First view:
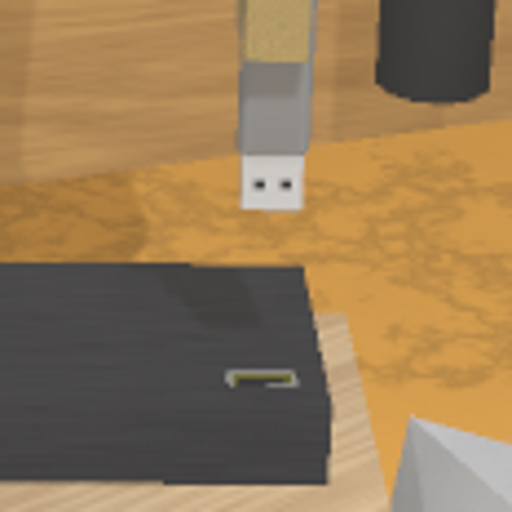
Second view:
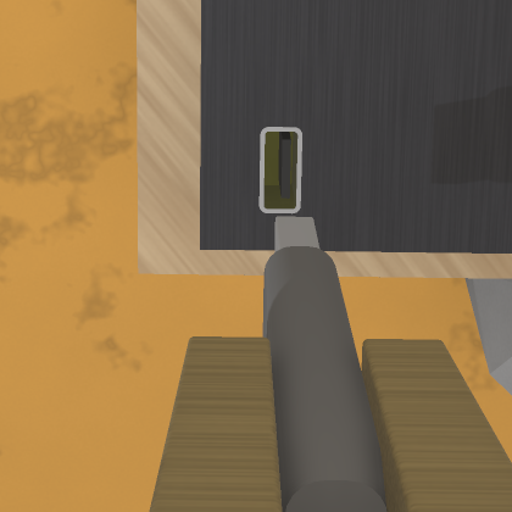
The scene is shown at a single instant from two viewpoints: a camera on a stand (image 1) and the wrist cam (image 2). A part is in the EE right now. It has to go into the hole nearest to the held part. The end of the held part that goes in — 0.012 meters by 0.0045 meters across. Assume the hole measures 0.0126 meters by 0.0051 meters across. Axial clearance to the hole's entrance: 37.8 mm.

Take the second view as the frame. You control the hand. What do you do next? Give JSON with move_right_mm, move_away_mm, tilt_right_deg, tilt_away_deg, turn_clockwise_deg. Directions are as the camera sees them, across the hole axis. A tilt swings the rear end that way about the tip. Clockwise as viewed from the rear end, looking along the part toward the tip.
{"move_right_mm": 0.2, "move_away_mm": 0.1, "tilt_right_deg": 0, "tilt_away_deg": 0, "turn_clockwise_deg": 0}
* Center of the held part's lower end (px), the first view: (270, 206)
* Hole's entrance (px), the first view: (262, 378)
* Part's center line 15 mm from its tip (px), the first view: (273, 135)
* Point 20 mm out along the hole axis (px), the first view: (266, 288)
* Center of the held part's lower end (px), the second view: (293, 264)
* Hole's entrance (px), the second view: (280, 170)
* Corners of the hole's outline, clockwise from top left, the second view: (265, 131), (297, 131), (296, 209), (263, 208)
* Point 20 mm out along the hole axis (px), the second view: (287, 214)
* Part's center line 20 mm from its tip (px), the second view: (303, 341)
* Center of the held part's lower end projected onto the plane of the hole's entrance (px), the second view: (279, 169)
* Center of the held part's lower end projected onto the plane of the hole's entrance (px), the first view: (261, 379)
